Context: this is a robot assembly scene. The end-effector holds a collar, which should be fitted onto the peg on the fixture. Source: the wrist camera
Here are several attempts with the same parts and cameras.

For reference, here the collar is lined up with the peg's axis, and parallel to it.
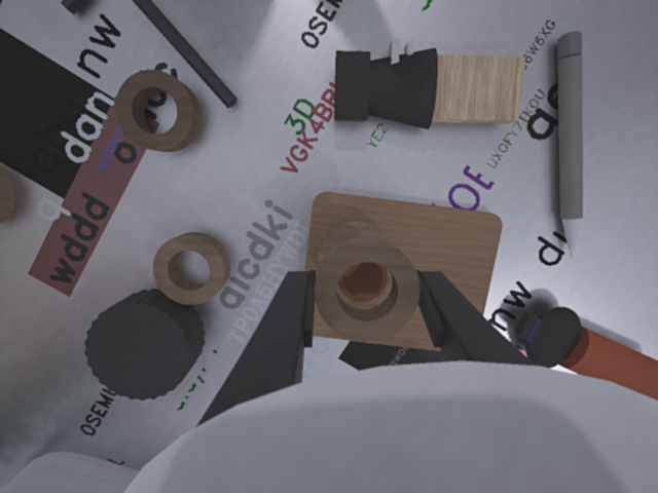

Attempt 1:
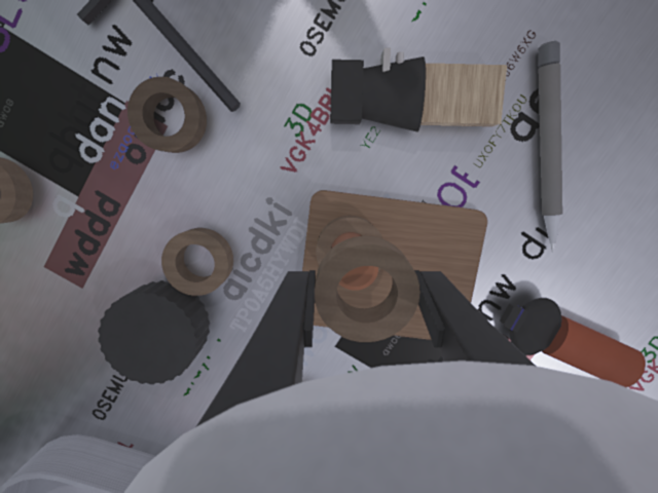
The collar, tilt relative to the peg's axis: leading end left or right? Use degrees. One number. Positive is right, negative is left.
0
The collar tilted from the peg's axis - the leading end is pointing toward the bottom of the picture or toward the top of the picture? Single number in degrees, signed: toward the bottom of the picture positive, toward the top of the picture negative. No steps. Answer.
-5
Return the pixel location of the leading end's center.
(364, 282)
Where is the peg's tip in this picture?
(355, 269)
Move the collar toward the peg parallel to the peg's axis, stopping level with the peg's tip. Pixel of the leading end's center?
(359, 270)
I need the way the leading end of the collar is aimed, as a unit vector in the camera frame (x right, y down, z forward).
[0.00, -0.26, 0.96]

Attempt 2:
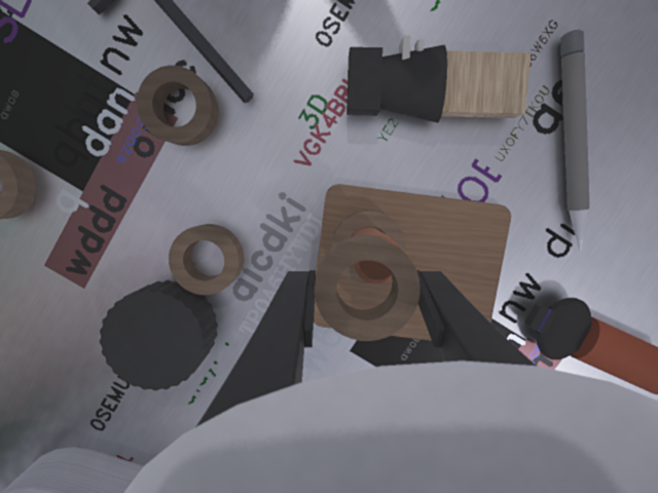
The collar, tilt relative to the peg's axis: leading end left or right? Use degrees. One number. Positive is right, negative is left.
0
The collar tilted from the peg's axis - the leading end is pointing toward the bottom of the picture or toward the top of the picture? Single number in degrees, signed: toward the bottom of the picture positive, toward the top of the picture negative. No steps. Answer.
0
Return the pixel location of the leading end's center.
(363, 282)
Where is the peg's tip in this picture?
(378, 260)
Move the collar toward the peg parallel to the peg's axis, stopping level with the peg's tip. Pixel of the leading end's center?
(361, 277)
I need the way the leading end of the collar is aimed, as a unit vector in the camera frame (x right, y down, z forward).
[-0.01, -0.14, 0.99]

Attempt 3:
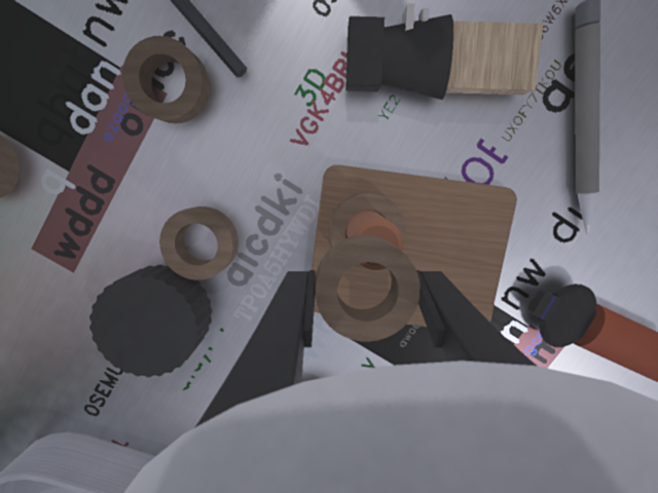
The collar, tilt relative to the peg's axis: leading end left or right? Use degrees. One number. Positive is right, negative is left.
-3
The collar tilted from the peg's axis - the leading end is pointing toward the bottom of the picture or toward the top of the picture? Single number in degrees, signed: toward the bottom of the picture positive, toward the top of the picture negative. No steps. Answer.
0
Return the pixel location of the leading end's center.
(363, 282)
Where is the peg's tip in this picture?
(377, 245)
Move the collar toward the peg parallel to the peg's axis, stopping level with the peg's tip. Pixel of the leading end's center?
(362, 280)
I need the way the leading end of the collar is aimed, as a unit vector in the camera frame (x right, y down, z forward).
[-0.05, -0.18, 0.98]

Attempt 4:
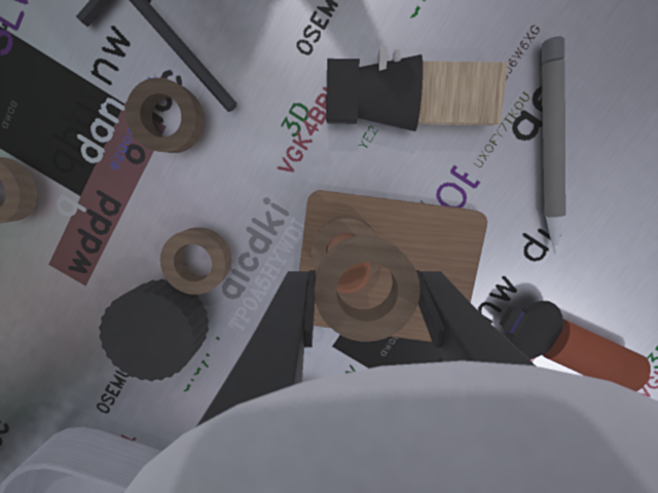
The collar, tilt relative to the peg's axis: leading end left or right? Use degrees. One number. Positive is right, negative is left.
-2
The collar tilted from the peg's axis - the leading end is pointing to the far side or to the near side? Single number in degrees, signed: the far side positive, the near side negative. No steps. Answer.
1
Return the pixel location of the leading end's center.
(363, 282)
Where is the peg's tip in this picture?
(347, 272)
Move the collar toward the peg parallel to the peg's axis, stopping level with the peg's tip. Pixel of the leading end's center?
(361, 270)
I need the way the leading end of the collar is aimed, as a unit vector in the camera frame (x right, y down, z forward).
[0.00, -0.18, 0.98]

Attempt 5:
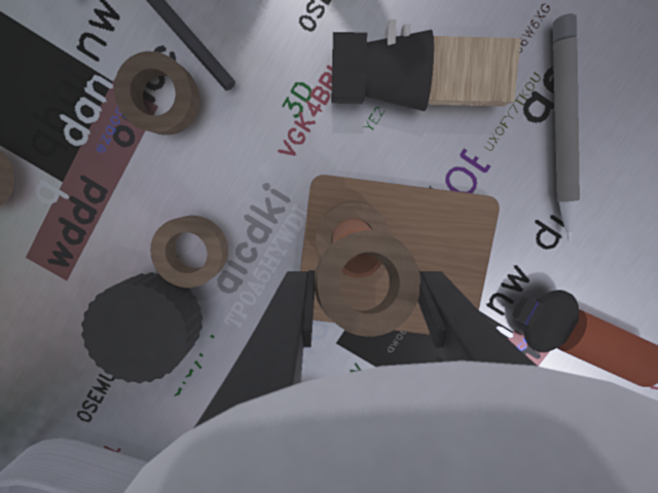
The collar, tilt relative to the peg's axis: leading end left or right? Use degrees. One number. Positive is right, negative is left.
-8
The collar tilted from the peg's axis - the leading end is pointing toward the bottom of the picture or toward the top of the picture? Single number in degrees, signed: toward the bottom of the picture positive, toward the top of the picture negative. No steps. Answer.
14
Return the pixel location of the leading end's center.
(361, 282)
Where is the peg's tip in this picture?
(359, 254)
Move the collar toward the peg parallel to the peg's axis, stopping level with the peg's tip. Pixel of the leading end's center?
(360, 277)
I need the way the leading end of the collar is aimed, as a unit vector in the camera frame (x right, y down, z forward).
[-0.14, 0.07, 0.99]

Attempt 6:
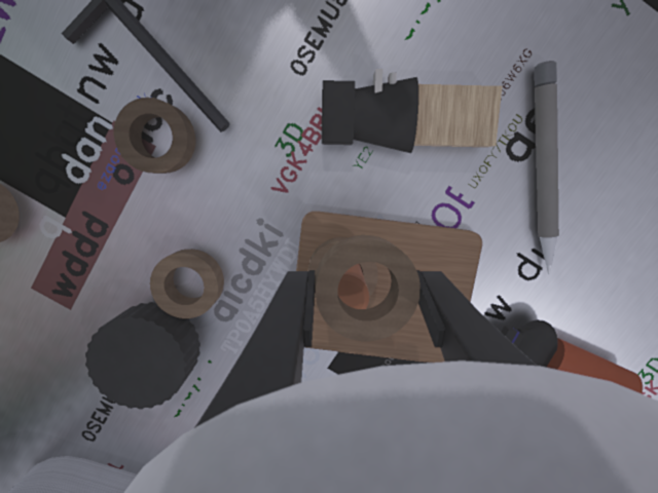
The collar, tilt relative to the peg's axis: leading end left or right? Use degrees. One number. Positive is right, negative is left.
-3
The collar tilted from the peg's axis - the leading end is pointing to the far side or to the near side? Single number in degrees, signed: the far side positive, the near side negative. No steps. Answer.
0
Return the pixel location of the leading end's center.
(363, 282)
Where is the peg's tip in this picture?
(345, 299)
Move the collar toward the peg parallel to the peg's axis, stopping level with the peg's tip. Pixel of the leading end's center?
(360, 273)
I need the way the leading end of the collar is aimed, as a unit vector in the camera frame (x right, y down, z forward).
[-0.06, -0.17, 0.98]

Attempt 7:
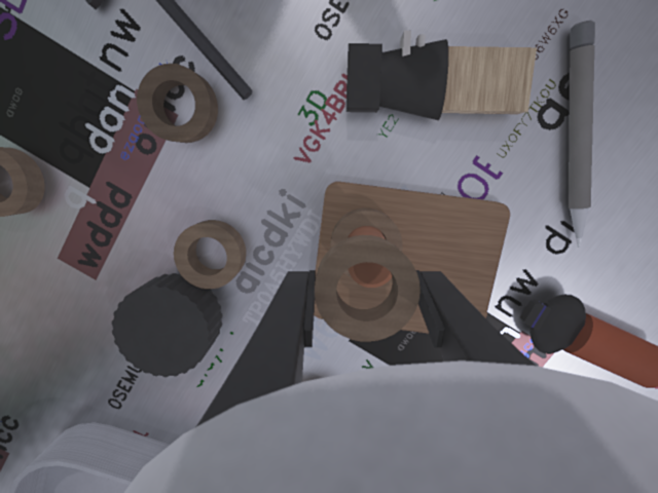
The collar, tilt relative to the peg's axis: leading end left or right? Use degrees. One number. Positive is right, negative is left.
-2
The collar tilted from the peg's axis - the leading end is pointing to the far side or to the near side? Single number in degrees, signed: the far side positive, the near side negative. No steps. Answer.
2
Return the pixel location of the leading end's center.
(363, 282)
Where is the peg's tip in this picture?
(372, 266)
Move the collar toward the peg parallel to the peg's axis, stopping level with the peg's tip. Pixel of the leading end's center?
(361, 272)
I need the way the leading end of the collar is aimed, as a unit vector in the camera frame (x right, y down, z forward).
[0.00, -0.18, 0.98]
